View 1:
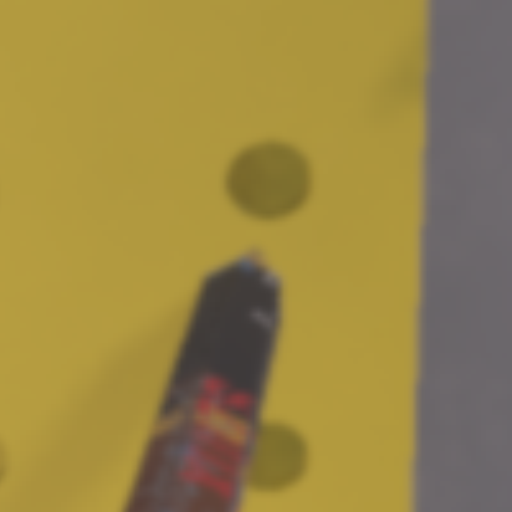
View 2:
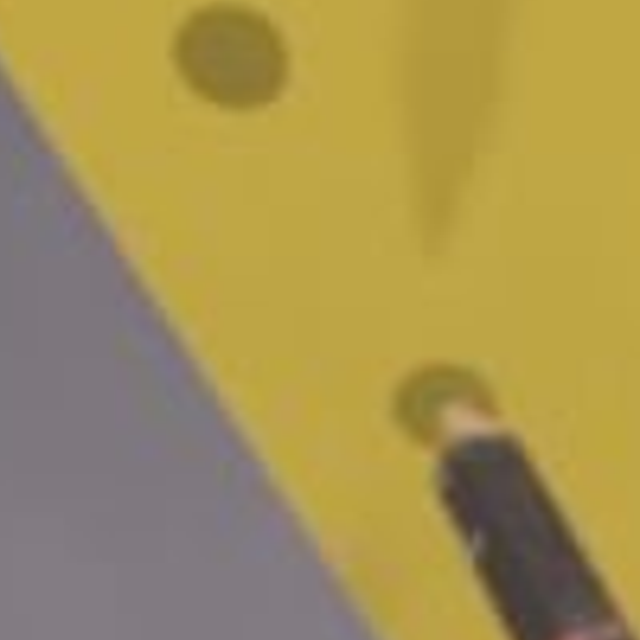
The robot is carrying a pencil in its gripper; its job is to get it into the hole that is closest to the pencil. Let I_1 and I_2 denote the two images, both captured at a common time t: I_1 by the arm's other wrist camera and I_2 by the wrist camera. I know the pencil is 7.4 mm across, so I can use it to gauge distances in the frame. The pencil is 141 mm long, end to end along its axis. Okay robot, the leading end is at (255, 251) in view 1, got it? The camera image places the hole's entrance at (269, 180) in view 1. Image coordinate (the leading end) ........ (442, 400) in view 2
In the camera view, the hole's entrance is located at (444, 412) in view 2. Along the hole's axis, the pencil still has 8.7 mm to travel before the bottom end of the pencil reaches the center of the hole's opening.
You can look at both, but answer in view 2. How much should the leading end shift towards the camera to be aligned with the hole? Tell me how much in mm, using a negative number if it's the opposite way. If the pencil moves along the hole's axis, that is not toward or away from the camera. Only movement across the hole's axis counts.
-4.2
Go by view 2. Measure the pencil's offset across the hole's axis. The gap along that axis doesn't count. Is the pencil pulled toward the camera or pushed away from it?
pulled
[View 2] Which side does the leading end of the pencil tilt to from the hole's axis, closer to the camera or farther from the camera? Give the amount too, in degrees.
Closer, 1°
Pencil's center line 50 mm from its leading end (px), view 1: (200, 449)
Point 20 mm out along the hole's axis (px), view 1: (291, 260)
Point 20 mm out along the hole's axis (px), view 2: (446, 518)
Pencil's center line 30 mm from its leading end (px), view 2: (538, 575)
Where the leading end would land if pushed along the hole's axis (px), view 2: (442, 359)
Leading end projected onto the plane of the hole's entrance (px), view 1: (247, 217)
